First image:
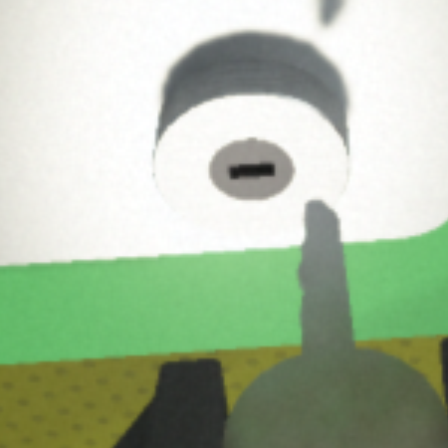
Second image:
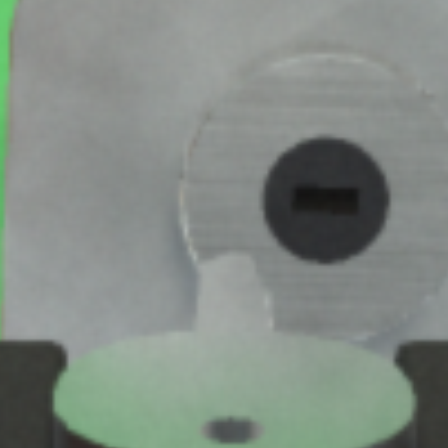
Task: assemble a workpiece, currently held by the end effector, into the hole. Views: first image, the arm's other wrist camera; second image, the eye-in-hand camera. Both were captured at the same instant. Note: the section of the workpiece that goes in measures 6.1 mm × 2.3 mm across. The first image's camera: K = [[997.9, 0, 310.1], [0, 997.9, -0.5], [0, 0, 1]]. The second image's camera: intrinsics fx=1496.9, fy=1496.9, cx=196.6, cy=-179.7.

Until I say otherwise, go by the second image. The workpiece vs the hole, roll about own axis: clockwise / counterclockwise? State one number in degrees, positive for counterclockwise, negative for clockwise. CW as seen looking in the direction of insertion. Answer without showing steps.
+2
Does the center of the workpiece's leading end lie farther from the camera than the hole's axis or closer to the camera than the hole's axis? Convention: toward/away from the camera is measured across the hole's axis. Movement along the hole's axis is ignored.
Farther
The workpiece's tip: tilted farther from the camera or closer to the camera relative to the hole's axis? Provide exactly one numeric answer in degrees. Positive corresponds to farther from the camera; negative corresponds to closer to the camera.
+3
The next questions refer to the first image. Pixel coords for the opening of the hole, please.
[251, 170]
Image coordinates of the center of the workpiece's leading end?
[314, 205]
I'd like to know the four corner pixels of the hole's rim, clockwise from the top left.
[227, 165], [273, 162], [275, 175], [229, 178]
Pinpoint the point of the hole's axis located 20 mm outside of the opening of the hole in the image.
[248, 285]
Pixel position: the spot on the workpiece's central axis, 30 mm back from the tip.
[334, 423]
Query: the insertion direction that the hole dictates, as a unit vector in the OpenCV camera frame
[-0.03, -0.56, 0.83]
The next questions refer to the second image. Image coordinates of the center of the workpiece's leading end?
[237, 266]
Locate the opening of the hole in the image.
[325, 200]
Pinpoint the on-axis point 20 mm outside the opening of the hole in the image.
[346, 268]
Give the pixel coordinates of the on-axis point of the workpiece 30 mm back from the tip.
[234, 391]
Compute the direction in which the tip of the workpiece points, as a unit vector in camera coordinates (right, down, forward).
[0.04, 0.02, 1.00]
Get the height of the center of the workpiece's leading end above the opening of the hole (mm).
11 mm
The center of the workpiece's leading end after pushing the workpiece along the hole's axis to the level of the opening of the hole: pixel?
[234, 231]
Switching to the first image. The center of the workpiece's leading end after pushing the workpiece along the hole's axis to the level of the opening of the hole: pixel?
[311, 148]
